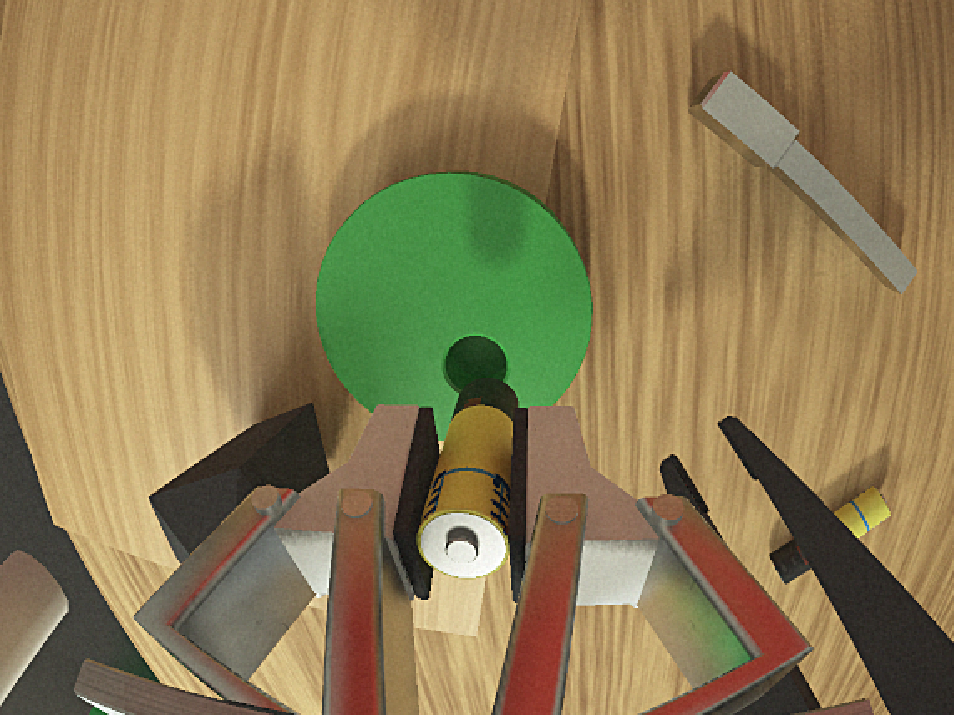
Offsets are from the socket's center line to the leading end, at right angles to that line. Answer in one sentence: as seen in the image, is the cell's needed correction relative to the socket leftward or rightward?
Its needed correction is leftward.
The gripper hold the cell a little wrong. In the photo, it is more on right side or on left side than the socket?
Right side
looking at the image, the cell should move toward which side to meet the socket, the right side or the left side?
the left side
